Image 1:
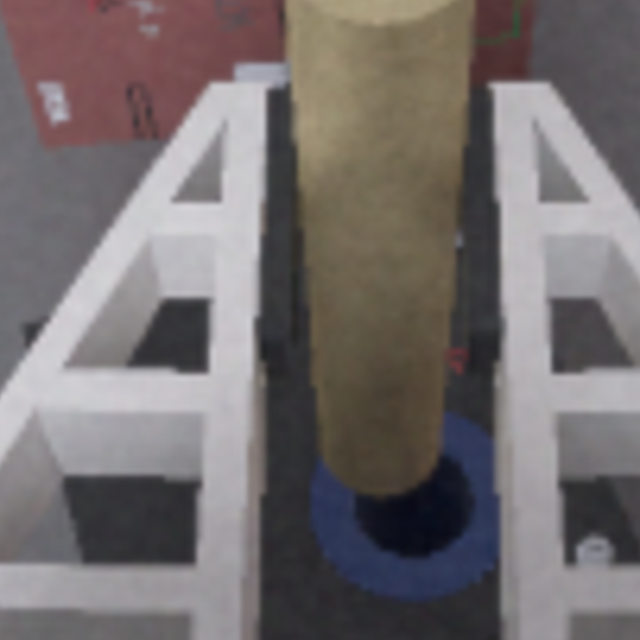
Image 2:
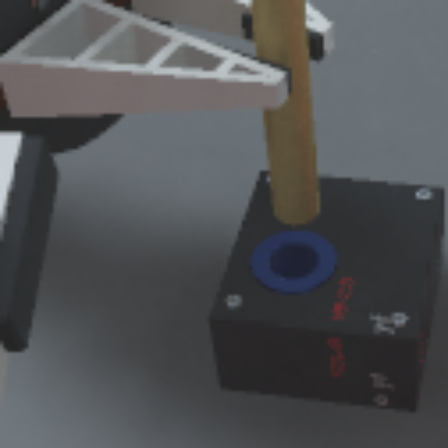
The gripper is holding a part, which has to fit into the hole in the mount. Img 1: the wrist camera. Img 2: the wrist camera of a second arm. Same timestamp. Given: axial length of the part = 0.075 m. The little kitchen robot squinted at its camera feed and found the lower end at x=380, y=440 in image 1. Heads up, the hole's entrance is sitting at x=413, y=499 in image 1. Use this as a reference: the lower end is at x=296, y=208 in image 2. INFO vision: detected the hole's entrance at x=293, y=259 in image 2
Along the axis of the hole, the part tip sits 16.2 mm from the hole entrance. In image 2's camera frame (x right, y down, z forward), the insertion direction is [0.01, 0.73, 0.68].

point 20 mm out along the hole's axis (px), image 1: x=414, y=425
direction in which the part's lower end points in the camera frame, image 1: [0.00, 0.54, 0.84]
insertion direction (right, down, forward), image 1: [0.01, 0.54, 0.84]
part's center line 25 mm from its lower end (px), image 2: x=290, y=136
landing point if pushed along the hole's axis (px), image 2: x=300, y=251
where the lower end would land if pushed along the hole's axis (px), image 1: x=382, y=499
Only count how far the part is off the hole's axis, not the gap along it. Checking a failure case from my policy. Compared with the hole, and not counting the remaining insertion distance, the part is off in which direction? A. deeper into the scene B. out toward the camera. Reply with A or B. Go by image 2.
A
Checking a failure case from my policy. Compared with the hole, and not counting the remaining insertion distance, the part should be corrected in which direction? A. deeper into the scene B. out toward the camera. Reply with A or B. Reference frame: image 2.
B
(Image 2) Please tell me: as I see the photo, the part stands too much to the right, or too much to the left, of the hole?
Too much to the right
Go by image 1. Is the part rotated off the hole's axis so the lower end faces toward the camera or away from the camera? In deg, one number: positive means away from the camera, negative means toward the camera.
0
